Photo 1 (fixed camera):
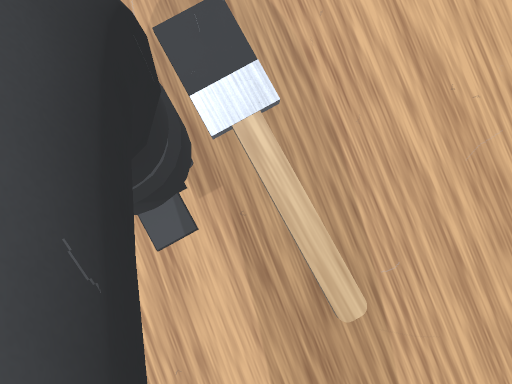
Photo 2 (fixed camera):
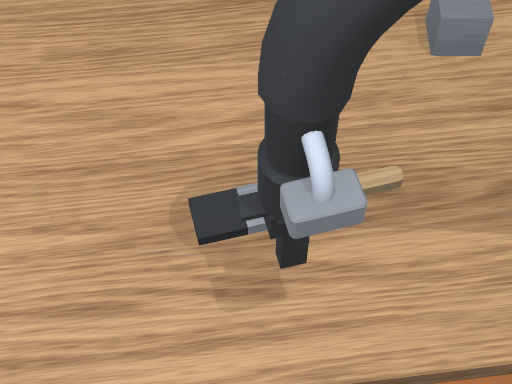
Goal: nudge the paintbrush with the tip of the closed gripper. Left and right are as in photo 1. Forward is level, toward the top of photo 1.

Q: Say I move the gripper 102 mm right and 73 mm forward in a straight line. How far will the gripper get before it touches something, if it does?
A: About 28 mm
